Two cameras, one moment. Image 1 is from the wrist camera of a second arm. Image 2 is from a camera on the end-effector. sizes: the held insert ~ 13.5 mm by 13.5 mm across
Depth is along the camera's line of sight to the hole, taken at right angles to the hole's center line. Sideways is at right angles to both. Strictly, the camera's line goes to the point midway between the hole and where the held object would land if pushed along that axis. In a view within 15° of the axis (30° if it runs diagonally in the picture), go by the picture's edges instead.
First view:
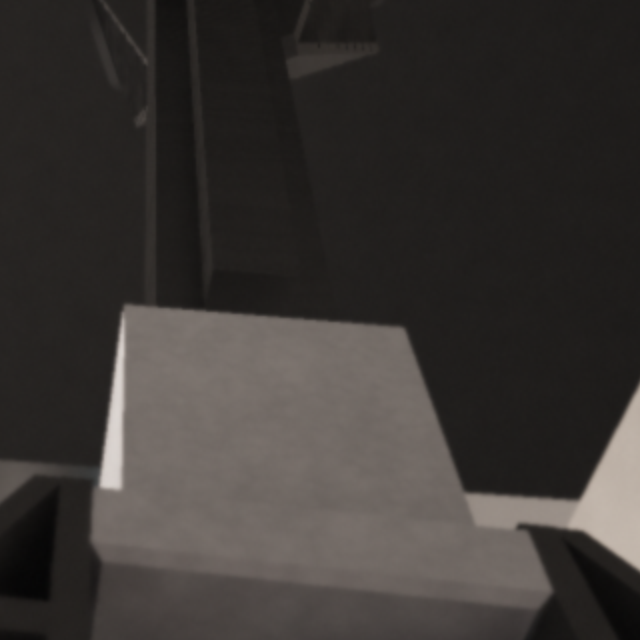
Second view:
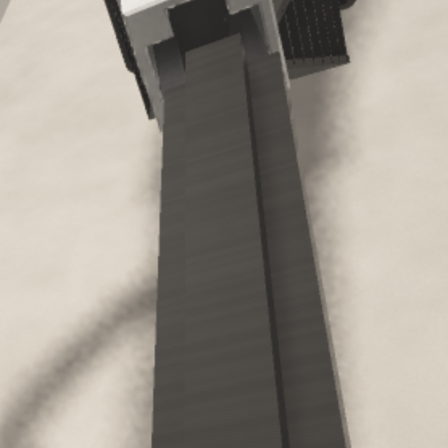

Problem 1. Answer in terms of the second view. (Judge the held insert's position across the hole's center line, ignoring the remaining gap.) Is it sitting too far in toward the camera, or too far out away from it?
Too far out away from it
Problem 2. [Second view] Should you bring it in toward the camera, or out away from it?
In toward the camera
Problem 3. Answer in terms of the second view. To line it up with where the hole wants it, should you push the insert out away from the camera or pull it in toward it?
Pull in
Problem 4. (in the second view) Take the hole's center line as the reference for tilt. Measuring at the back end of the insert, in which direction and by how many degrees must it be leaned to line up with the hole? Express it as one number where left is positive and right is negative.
-6°
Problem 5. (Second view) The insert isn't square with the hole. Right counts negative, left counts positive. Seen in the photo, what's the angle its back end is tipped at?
6°
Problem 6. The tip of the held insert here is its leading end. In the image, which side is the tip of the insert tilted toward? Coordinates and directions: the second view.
Right
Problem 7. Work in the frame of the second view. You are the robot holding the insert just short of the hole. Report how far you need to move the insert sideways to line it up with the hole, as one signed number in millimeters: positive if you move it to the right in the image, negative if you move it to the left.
-1 mm
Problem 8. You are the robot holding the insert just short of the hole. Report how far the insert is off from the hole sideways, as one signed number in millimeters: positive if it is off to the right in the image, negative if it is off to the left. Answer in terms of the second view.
+1 mm
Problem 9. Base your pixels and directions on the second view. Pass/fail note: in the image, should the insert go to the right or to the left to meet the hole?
To the left
